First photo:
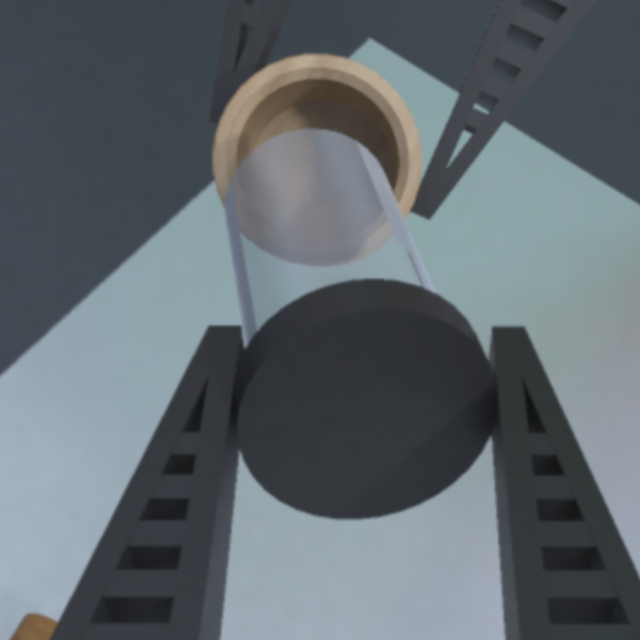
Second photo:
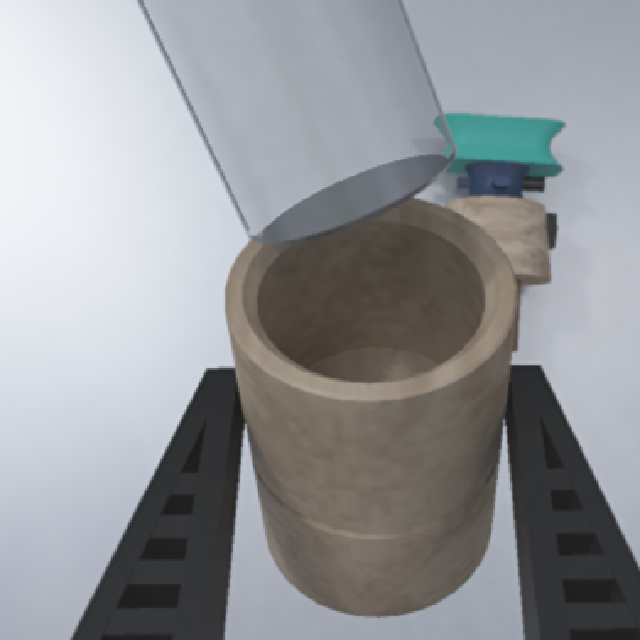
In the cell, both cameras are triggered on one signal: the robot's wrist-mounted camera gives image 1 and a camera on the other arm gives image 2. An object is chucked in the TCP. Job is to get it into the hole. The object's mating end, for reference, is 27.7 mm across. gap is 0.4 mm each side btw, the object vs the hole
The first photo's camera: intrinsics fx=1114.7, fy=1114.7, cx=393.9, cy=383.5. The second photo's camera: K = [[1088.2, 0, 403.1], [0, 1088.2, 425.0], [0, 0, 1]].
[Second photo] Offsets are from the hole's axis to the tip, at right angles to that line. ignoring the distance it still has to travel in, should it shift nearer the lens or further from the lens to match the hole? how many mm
nearer the lens, 7.8 mm

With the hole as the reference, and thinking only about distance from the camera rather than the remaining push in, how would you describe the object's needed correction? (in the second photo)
Closer to the camera

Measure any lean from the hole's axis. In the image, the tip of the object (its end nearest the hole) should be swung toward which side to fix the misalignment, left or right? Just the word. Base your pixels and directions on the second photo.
left

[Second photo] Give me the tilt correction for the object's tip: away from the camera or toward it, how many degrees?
Away from the camera, 25°

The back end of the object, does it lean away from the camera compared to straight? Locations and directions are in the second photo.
Yes

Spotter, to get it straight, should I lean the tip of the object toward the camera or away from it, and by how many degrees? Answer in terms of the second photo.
Away from the camera, 25°

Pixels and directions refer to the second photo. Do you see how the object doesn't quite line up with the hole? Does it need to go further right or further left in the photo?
It needs to go further right.

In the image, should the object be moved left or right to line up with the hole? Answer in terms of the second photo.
Right

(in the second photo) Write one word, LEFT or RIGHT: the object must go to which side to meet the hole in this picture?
RIGHT
